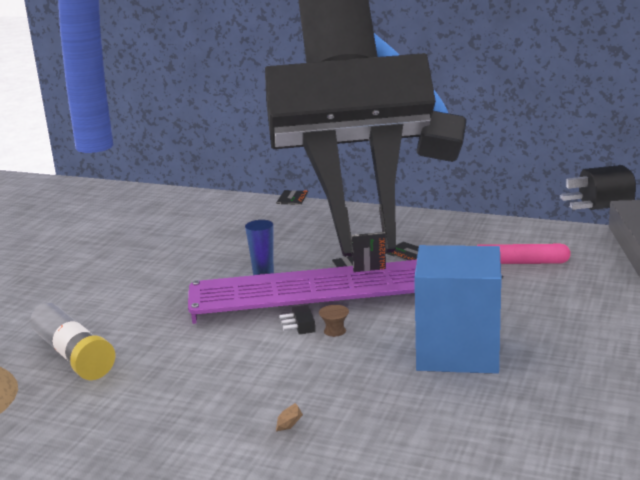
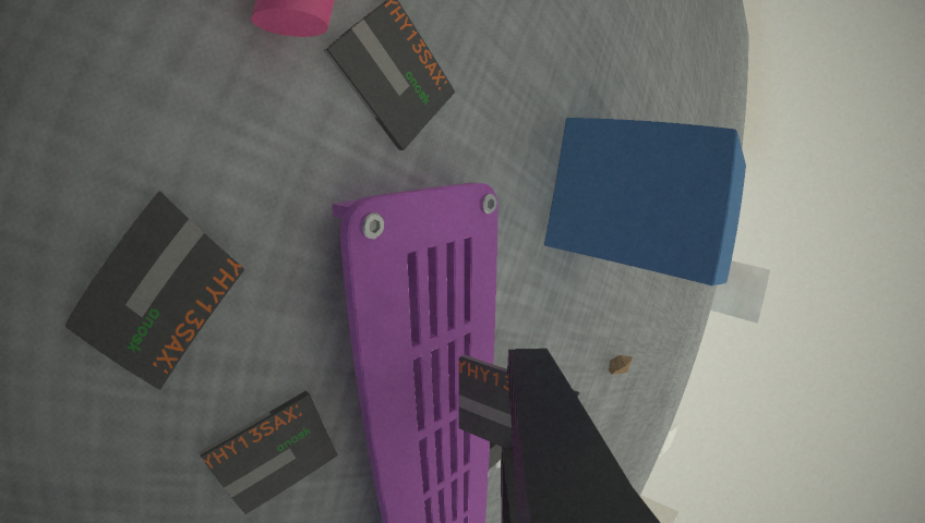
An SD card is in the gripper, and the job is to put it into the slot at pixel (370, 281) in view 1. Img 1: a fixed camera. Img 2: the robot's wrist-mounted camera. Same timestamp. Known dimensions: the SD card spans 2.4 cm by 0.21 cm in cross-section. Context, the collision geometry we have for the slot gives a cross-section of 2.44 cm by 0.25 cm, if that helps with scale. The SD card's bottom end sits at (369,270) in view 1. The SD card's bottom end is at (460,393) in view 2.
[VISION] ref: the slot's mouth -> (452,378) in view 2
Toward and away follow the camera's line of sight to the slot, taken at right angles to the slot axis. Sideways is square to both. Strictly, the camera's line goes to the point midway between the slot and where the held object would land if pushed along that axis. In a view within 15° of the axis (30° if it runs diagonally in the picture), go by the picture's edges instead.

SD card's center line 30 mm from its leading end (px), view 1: (368,236)
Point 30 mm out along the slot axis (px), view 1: (368,244)
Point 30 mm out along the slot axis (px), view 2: (538,423)
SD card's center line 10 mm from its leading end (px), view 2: (492,405)
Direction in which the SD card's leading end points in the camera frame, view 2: [-0.83, -0.18, 0.53]
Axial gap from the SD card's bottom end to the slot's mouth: 7.0 mm
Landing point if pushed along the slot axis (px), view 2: (442,382)
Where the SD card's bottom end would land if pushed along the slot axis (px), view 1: (369,278)
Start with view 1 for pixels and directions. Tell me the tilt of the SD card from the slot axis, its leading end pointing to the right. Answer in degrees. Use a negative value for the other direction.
-1
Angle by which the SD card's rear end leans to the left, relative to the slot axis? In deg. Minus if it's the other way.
-1
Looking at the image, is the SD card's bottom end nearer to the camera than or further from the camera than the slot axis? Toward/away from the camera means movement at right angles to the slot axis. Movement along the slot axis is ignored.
Further
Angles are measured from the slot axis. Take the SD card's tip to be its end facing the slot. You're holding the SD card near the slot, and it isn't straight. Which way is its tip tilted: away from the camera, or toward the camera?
away
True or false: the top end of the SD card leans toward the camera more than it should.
True
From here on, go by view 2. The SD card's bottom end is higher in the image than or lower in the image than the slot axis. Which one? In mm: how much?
Lower, 2.4 mm
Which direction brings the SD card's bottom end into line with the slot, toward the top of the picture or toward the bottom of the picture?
Up
